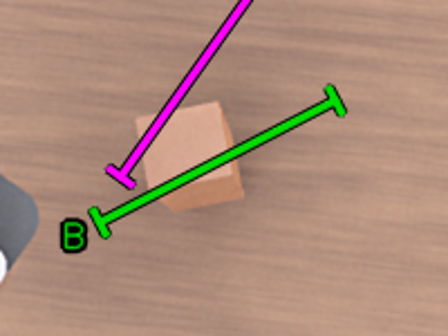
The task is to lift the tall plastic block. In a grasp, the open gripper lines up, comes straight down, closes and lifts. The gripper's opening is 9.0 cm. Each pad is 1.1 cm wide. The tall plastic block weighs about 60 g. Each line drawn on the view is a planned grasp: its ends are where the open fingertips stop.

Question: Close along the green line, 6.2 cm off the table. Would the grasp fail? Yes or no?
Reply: No
